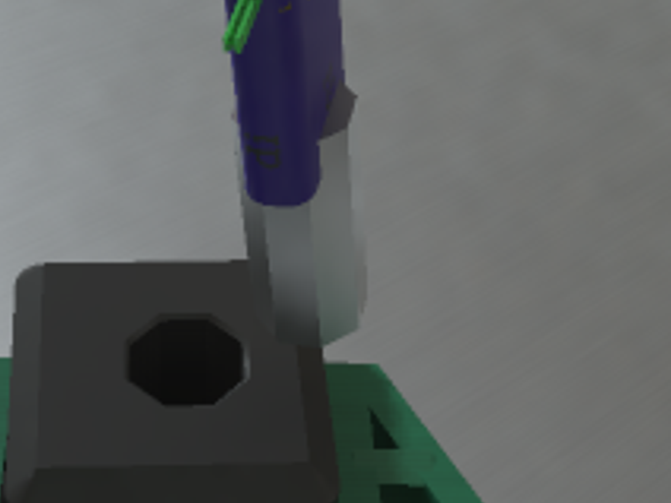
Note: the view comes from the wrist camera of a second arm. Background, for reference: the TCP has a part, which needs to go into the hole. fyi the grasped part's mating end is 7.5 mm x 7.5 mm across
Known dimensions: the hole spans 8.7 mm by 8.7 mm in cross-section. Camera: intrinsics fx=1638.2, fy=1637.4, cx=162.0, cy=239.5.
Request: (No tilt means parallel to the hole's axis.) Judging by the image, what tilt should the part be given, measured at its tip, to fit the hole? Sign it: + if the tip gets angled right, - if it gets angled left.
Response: -7°
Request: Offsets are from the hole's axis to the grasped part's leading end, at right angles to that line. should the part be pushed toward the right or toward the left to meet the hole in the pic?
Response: toward the left
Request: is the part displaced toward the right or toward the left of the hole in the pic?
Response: toward the right
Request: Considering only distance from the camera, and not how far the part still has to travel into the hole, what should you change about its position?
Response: Move it farther from the camera
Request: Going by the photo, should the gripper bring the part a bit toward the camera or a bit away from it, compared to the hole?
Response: A bit away from the camera, 1.6 mm.
